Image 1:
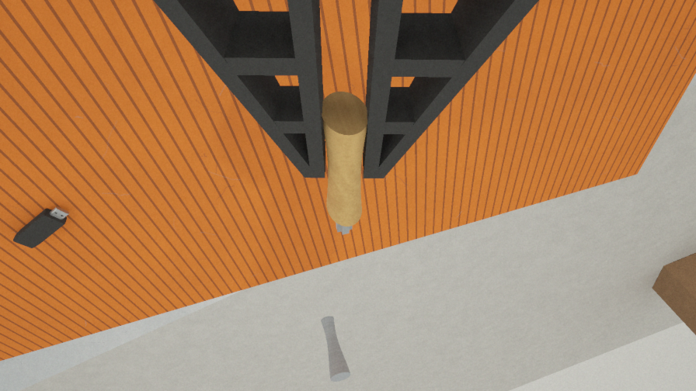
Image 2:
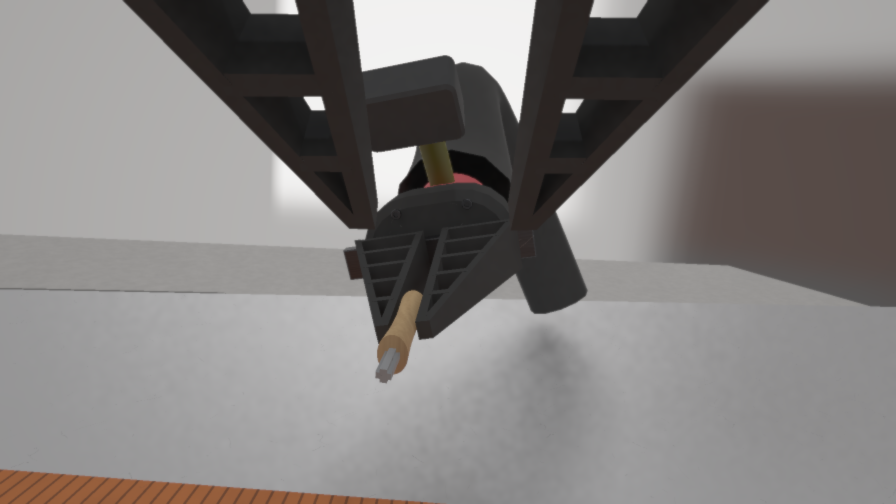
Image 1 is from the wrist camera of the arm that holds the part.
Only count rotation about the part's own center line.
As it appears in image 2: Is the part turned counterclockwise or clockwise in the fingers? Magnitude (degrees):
14° clockwise

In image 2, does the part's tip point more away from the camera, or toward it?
toward

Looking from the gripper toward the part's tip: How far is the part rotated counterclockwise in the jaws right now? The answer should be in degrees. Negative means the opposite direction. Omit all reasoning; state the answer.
+14

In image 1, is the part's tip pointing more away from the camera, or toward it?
away
